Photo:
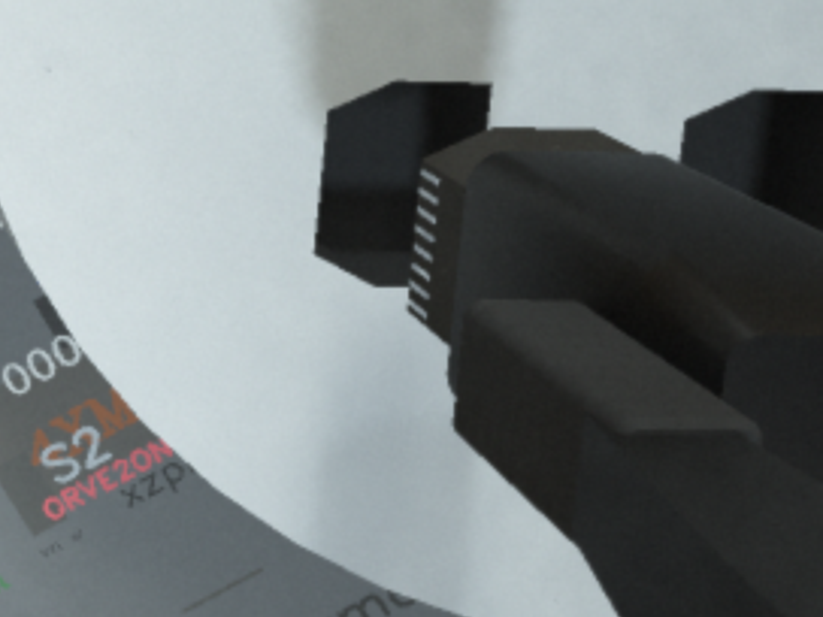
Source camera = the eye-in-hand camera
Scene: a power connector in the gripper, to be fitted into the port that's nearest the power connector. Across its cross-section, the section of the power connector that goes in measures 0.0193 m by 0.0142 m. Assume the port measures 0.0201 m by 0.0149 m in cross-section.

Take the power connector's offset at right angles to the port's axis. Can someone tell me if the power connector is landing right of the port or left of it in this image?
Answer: It's landing right of it.
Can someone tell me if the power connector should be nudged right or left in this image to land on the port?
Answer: It should be nudged left.
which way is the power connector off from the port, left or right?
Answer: right
